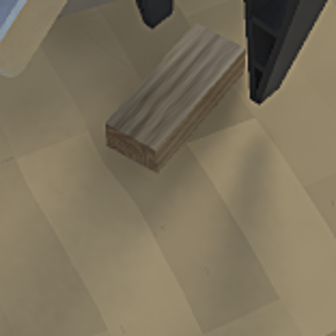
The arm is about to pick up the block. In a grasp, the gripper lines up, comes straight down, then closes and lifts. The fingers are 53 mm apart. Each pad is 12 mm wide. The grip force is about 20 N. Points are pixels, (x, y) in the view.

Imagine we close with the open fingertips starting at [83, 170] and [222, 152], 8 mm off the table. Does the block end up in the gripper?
No.
